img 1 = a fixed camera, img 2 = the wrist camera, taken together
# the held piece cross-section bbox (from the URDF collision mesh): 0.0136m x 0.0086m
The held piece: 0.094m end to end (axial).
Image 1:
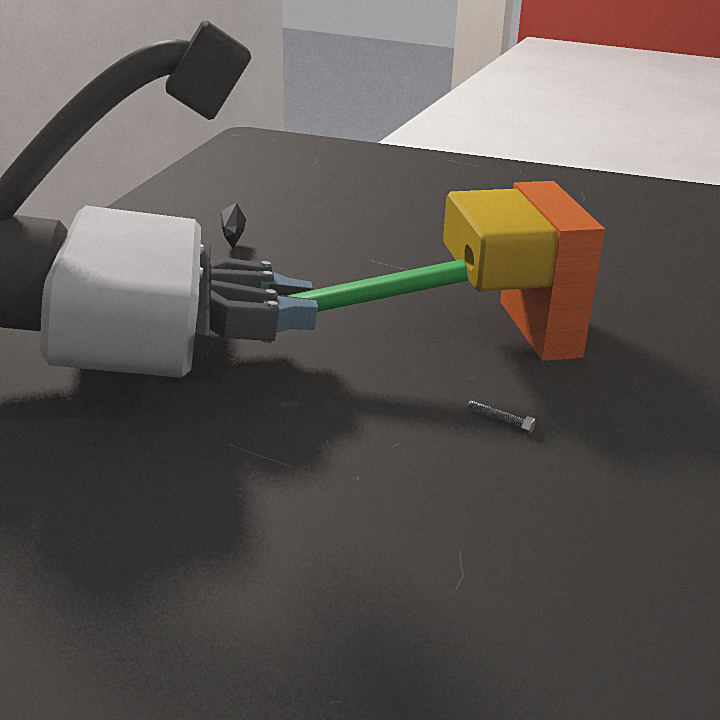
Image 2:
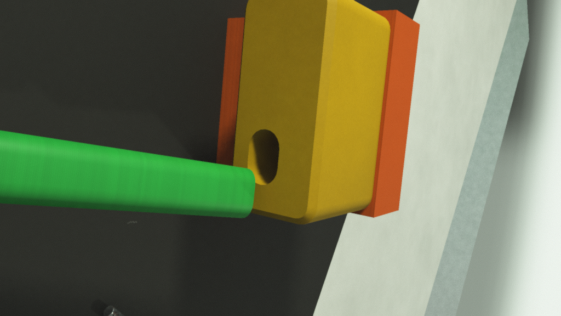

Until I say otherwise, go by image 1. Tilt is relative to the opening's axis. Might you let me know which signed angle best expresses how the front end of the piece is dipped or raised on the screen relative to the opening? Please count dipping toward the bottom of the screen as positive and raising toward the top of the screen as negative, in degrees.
-8°
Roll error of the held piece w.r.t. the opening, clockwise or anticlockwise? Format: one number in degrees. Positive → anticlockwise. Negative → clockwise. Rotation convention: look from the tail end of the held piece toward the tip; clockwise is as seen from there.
6
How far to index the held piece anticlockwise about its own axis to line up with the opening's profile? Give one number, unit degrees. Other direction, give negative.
-6
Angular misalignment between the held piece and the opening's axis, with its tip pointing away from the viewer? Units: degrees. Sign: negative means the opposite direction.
-12
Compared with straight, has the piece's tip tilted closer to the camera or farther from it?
Closer to the camera.
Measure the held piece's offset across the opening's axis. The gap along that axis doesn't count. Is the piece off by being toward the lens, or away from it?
Toward the lens, 8 mm.
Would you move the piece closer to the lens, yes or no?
No
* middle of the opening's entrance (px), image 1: (469,257)
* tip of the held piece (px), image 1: (465,269)
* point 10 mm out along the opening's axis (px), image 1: (448,258)
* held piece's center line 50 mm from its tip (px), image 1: (361,291)
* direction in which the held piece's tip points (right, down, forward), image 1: [0.98, -0.20, -0.04]
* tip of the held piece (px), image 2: (245,193)
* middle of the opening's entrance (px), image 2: (263,157)
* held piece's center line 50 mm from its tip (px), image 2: (55,172)
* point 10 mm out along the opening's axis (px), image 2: (240,157)
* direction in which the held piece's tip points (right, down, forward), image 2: [0.72, 0.13, 0.68]
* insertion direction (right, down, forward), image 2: [0.57, -0.02, 0.82]
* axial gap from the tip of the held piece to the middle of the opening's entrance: 4 mm
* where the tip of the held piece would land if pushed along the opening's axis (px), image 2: (254,191)
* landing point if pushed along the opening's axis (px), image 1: (474,269)
